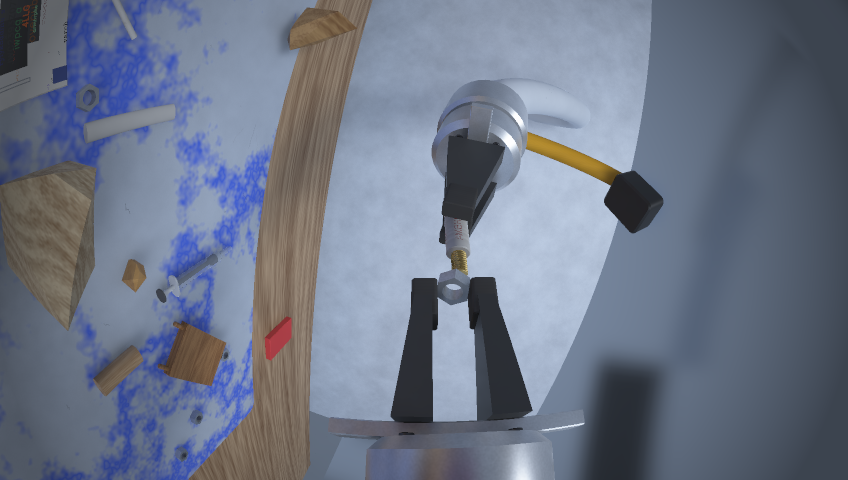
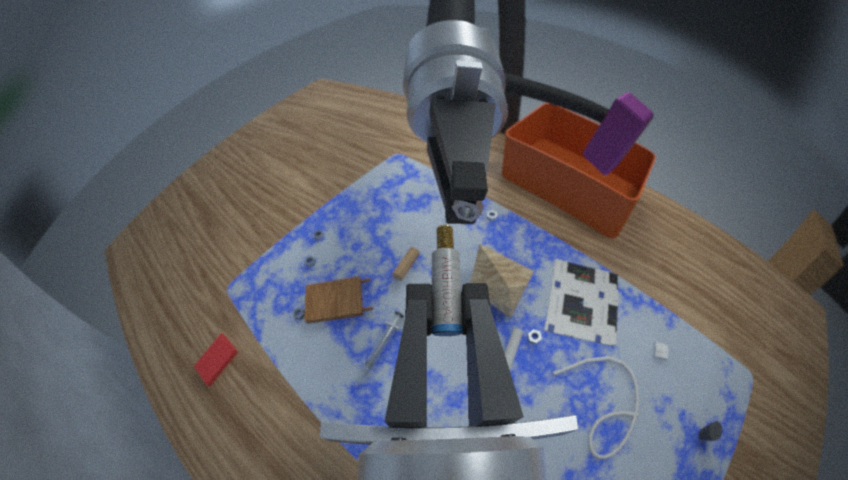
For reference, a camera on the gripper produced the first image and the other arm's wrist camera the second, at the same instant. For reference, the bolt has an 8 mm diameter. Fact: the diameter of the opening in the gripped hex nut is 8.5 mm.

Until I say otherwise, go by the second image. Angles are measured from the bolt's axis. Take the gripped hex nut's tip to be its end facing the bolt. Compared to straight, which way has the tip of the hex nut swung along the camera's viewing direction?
Toward the camera
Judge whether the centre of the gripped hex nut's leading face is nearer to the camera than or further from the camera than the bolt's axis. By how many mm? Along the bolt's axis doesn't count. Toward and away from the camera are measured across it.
further, 5.6 mm
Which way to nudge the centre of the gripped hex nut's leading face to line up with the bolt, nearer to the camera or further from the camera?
nearer
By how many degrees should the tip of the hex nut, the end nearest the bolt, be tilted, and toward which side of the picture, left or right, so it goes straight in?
17.9° to the right
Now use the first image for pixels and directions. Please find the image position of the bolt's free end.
[459, 274]
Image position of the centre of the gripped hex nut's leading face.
[454, 282]
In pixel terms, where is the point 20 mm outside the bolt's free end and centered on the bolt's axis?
[462, 312]
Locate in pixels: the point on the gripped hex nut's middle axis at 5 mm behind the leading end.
[453, 289]
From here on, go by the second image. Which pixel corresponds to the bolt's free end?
[444, 228]
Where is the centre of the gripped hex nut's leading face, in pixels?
[466, 212]
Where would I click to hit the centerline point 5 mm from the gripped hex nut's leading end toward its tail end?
[468, 204]
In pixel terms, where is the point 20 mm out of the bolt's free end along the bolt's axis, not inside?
[443, 192]
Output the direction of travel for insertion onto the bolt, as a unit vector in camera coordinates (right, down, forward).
[0.00, 0.92, -0.40]
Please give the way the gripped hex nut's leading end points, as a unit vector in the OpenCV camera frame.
[-0.33, 0.78, -0.53]
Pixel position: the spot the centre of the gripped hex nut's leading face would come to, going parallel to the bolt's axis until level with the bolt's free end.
[467, 232]
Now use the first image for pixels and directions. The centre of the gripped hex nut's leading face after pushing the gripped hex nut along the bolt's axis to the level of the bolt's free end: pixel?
[453, 260]
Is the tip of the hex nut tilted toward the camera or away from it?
away
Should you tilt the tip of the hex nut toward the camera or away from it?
toward
